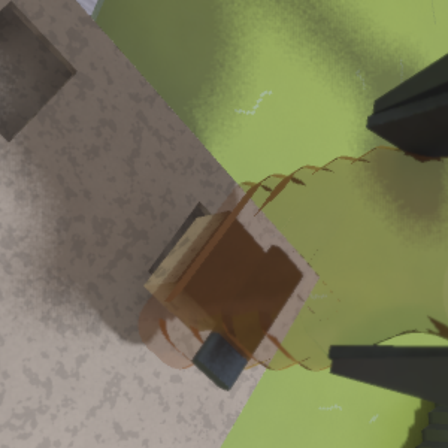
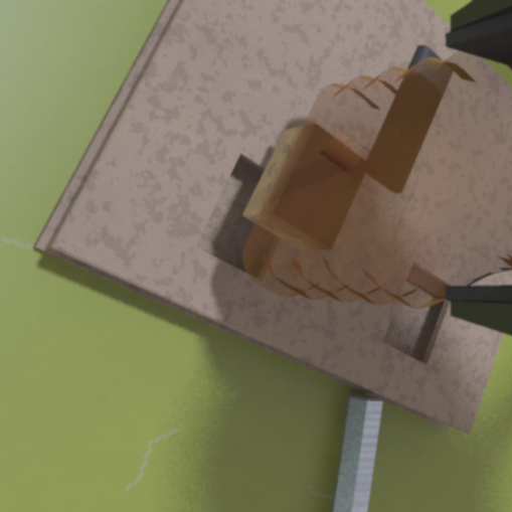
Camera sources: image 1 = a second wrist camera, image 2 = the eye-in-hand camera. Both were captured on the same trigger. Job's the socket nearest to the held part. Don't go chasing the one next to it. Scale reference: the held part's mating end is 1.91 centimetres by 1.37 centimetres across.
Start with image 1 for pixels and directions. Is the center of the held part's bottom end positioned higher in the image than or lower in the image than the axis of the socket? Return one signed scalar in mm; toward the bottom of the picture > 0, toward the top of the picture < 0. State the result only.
3
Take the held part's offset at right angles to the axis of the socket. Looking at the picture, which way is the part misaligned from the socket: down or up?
Down
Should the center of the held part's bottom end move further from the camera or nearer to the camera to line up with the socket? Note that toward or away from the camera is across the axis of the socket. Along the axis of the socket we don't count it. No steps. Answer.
further
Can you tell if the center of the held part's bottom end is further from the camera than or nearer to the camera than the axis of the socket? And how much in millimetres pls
nearer, 7 mm
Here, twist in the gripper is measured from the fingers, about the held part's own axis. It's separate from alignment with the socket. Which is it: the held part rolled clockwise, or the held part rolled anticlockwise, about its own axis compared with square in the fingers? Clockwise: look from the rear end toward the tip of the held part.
clockwise
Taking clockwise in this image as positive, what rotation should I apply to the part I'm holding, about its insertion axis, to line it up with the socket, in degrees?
-1.6°
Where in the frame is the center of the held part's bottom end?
(191, 274)
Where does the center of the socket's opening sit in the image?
(199, 259)
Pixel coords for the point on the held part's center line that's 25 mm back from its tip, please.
(269, 264)
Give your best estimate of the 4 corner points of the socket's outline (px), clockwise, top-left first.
(199, 201), (244, 249), (198, 318), (147, 271)
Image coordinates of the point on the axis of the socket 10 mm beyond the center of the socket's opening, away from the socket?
(226, 254)
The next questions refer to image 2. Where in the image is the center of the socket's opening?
(251, 217)
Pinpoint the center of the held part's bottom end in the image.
(289, 190)
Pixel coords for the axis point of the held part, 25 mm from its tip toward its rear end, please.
(365, 182)
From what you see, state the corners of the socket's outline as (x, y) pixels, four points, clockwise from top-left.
(240, 153), (301, 191), (261, 280), (195, 247)
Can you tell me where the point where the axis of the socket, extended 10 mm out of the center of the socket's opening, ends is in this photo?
(277, 216)
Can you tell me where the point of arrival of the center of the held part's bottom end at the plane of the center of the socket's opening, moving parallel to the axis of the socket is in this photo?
(274, 192)
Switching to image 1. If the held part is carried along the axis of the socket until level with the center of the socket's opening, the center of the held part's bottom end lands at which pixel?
(175, 277)
